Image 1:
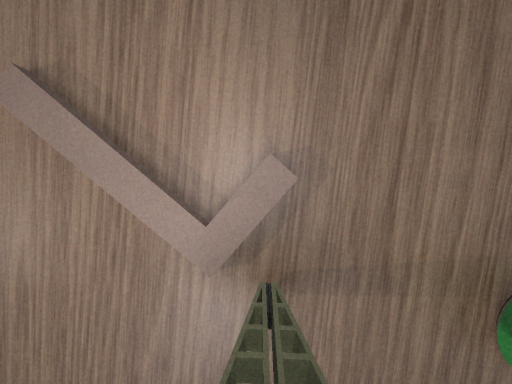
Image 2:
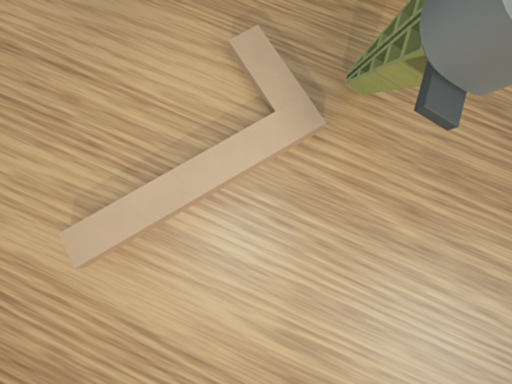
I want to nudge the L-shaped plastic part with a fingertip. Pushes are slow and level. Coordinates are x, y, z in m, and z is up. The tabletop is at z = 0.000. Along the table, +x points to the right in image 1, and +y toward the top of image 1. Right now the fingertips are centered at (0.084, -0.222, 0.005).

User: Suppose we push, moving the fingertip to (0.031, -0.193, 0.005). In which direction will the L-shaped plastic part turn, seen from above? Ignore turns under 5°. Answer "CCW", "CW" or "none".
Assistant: CW
